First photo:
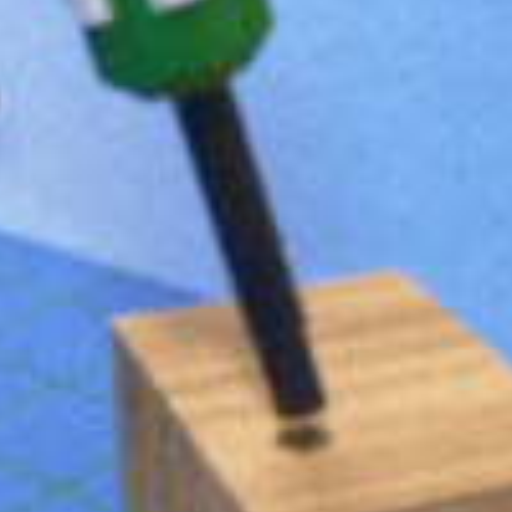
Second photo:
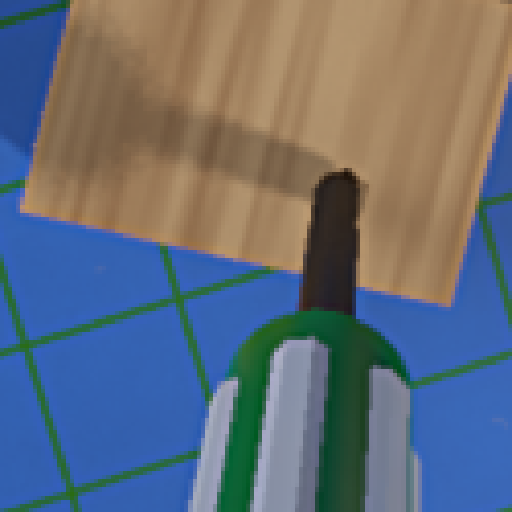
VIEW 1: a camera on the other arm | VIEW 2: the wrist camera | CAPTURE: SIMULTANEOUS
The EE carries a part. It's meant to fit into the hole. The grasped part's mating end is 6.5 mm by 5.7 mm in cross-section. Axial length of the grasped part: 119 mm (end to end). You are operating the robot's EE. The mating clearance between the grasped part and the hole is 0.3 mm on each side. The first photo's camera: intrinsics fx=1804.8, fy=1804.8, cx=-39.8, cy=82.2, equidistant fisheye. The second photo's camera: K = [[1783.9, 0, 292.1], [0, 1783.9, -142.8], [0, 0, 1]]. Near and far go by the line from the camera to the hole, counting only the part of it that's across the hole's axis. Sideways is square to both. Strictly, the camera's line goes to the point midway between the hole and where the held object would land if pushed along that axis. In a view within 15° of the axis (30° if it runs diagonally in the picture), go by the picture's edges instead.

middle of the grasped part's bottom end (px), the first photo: (302, 408)
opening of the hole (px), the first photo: (304, 439)
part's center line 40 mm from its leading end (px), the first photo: (193, 71)
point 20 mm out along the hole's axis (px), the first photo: (302, 271)
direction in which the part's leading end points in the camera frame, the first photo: [0.34, 0.91, 0.22]
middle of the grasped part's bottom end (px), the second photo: (337, 197)
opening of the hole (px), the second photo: (341, 194)
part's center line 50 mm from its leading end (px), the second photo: (314, 436)
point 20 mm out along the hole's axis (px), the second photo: (361, 240)
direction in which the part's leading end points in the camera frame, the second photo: [0.07, -0.29, 0.96]
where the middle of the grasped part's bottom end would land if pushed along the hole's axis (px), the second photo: (334, 190)
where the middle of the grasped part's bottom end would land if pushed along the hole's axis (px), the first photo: (302, 434)

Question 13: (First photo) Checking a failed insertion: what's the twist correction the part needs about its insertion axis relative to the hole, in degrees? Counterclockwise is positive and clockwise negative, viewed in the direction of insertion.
-14.9°

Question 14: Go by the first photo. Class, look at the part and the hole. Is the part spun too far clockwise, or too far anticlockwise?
anticlockwise

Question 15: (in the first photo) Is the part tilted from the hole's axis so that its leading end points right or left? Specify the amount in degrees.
right, 15.3°

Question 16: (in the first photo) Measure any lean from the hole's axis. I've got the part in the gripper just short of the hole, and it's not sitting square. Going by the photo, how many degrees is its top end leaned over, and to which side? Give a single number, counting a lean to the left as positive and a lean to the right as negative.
15.3°

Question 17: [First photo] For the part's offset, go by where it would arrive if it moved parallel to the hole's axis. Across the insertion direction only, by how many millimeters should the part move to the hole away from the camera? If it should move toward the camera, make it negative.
-1.1 mm

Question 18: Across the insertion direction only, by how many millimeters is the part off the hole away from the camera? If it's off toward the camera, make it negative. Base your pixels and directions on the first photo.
+1.1 mm

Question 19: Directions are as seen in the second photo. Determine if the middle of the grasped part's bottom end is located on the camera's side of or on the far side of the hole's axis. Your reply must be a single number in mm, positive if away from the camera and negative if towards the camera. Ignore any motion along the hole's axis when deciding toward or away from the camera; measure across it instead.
-0.8

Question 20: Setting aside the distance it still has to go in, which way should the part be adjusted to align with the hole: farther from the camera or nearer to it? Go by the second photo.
Farther

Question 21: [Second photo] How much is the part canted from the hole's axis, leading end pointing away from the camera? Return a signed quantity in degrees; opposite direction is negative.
-8.0

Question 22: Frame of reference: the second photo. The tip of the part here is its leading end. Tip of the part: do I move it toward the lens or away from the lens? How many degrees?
Away from the lens, 8.0°
